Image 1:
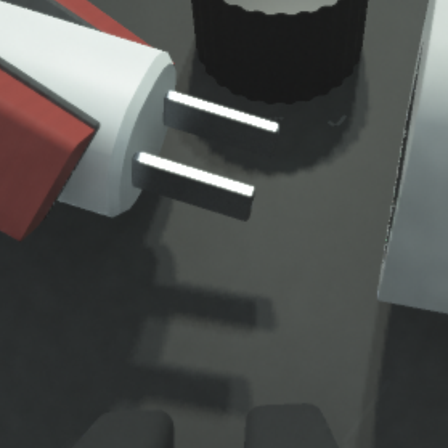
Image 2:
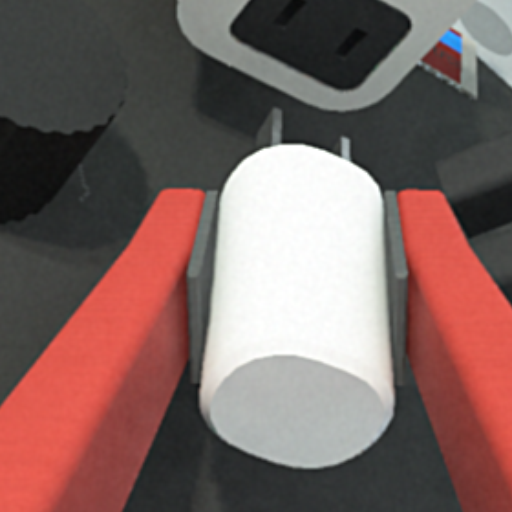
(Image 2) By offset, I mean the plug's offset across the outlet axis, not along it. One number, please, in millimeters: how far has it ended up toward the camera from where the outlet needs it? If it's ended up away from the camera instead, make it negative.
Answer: -7.4 mm

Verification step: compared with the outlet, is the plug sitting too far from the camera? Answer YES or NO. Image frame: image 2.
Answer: YES

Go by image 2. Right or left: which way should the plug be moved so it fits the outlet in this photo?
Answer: right

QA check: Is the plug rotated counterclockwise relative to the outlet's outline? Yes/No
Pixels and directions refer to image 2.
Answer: Yes

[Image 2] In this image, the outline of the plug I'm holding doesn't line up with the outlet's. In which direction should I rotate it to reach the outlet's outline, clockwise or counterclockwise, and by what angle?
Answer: Clockwise, 5°.

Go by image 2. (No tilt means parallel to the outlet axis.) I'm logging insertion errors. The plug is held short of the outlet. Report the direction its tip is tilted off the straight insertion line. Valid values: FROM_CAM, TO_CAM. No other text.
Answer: FROM_CAM

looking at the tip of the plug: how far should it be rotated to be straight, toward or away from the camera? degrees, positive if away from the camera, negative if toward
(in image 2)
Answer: -8°

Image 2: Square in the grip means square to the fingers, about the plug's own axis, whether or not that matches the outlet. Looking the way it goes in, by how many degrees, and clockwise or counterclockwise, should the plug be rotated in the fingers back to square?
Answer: It should be rotated 28° counterclockwise back to square.
